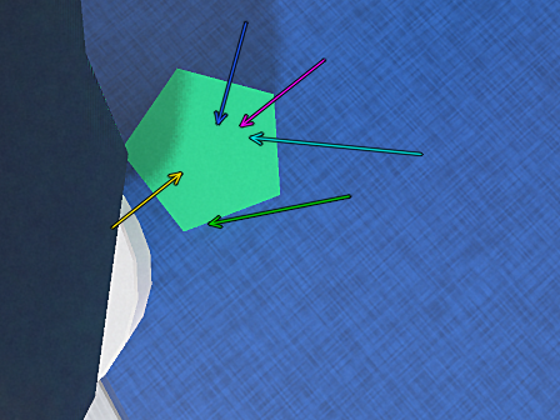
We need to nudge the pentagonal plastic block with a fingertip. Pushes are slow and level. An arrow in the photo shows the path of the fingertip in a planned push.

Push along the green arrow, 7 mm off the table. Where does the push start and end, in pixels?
From (349, 196) to (210, 223)

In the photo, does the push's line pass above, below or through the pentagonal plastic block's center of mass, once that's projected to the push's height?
Below it

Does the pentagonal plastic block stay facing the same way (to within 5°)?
No.
